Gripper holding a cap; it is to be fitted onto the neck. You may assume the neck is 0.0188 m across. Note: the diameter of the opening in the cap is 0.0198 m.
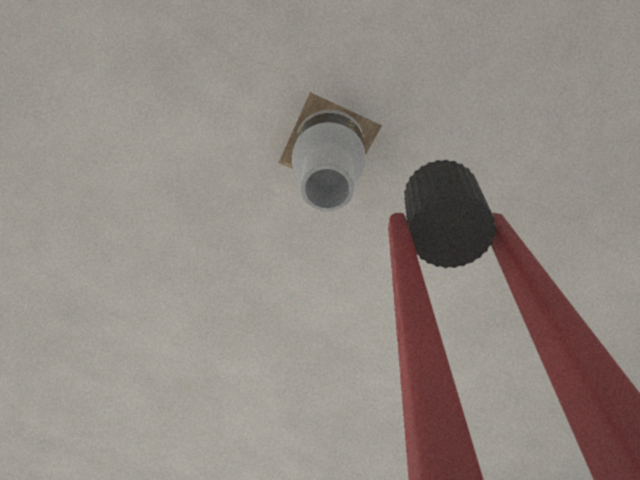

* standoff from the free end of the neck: 2.7 mm
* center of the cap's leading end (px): [440, 193]
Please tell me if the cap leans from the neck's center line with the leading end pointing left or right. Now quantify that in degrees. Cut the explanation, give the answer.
3° right
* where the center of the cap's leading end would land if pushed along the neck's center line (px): [439, 189]
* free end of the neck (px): [327, 189]
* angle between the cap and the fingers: 9°
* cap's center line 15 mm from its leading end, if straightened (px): [449, 217]
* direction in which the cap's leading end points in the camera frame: [0.11, -0.50, 0.86]
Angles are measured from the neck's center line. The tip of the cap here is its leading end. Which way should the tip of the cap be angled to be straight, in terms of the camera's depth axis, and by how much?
Toward the camera, 5°
